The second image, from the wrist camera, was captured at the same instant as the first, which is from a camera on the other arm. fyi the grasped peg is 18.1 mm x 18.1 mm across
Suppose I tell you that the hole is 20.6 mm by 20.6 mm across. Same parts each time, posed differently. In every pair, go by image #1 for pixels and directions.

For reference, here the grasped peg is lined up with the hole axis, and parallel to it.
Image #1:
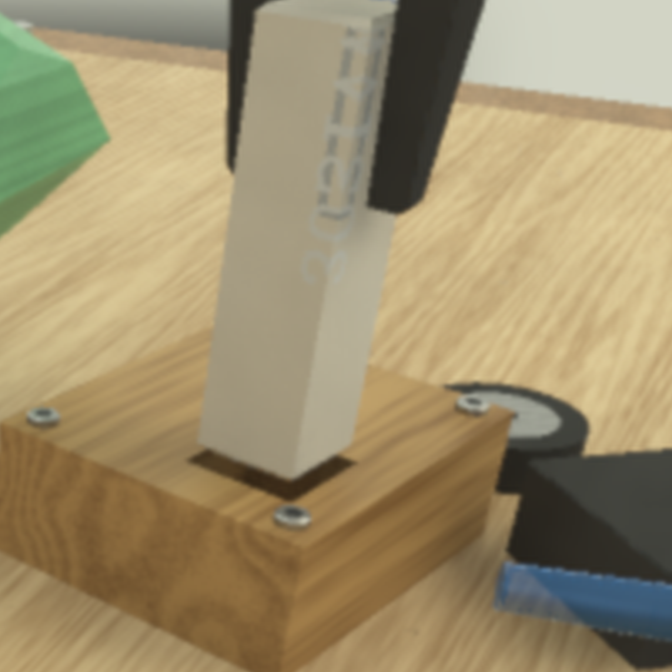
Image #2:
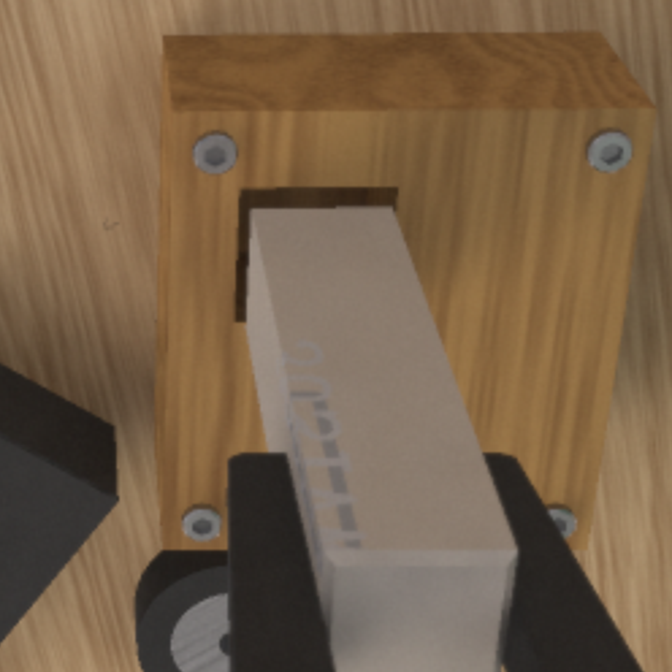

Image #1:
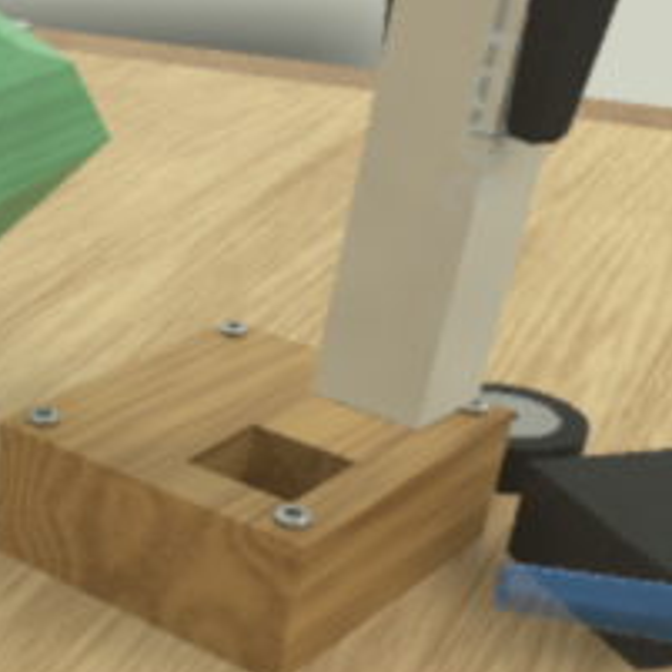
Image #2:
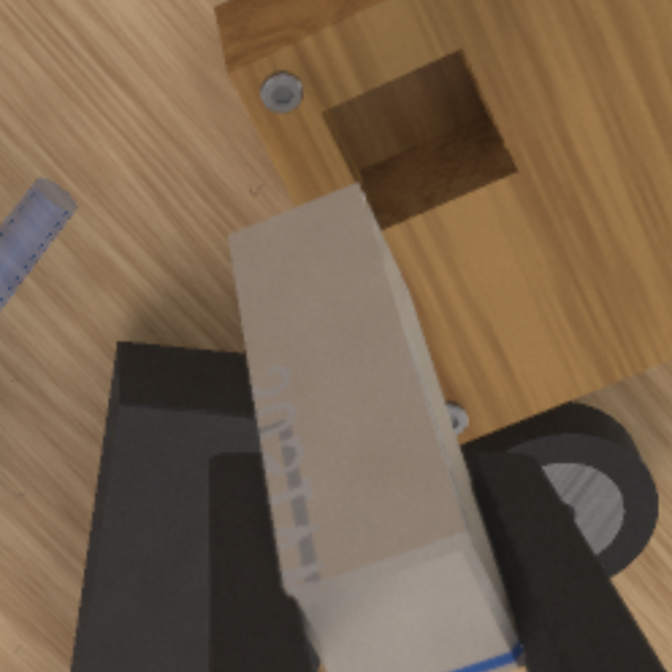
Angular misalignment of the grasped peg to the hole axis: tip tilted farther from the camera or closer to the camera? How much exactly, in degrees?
1° closer

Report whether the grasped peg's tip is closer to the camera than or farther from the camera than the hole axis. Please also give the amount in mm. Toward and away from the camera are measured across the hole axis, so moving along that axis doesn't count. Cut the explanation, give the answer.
7.0 mm closer

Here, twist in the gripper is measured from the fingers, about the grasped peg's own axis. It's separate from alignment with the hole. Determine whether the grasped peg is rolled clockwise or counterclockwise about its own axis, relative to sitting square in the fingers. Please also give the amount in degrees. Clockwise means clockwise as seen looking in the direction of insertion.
26° counterclockwise

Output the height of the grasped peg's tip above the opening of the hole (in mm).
16.7

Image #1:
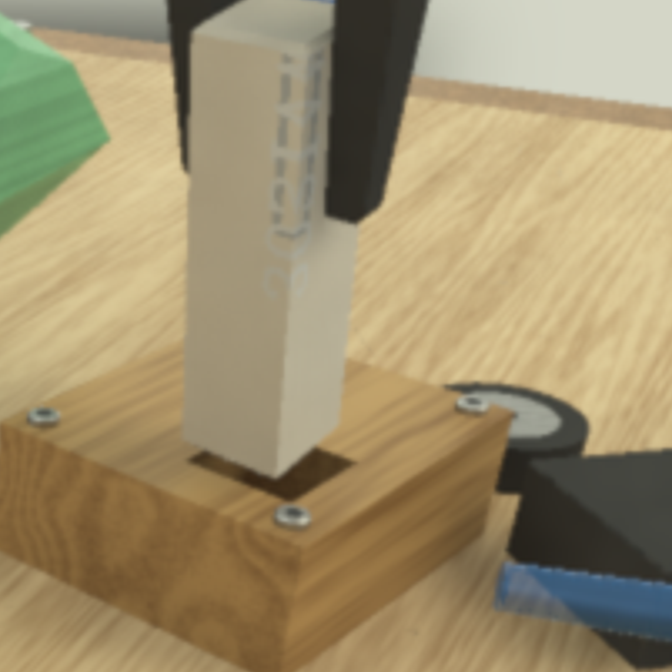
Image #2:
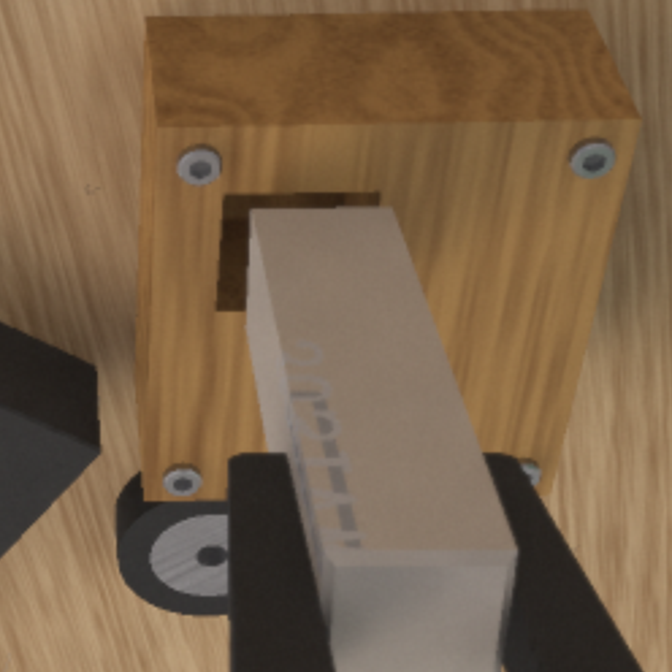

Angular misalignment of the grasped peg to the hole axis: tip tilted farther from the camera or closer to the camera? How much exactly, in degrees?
10° farther

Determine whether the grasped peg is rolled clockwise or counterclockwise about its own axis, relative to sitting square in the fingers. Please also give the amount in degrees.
0°

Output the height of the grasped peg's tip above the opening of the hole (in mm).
4.2

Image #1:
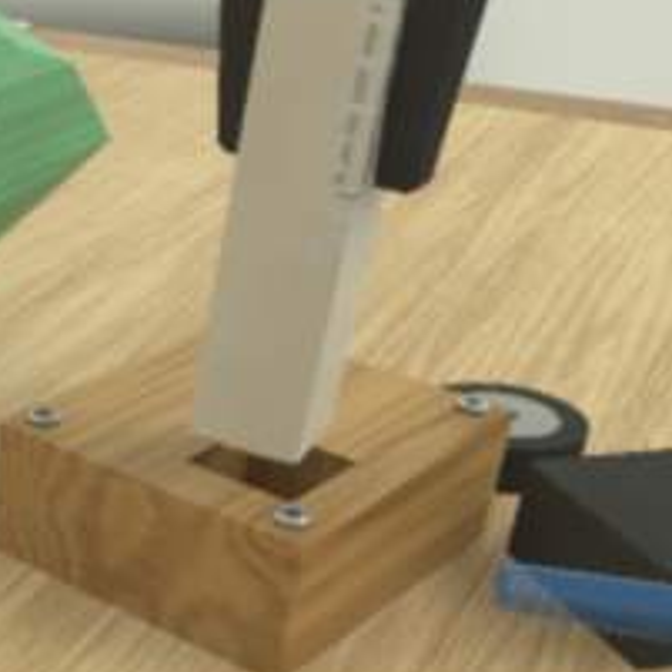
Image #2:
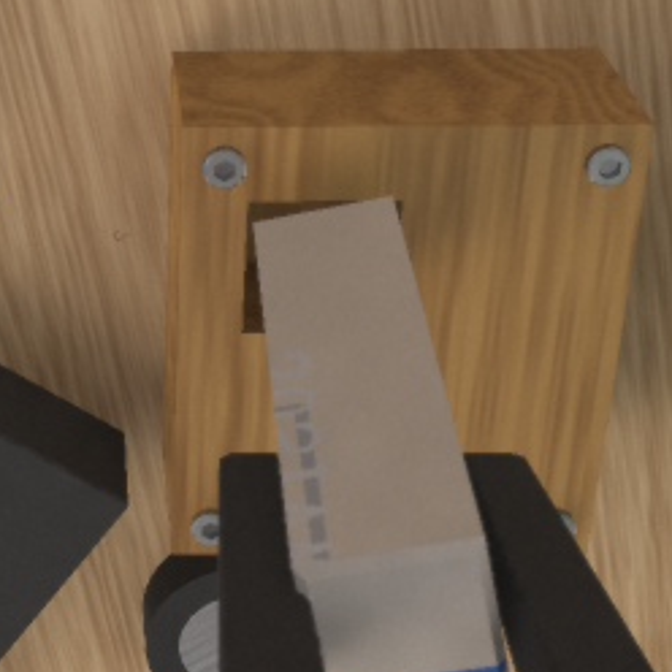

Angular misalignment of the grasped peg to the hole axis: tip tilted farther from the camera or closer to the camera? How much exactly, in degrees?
1° farther

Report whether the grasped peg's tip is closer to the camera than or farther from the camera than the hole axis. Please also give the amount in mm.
3.6 mm closer

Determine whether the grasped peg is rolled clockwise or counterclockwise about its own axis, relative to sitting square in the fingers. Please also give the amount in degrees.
14° counterclockwise

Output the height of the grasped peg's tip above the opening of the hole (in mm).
6.9
